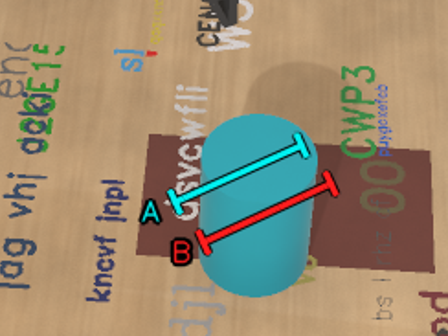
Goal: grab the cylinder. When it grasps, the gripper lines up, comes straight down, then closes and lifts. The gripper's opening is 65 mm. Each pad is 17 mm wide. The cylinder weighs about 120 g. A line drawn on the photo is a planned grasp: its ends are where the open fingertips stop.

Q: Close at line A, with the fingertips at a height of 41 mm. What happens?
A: It's held firmly, and lifts cleanly.
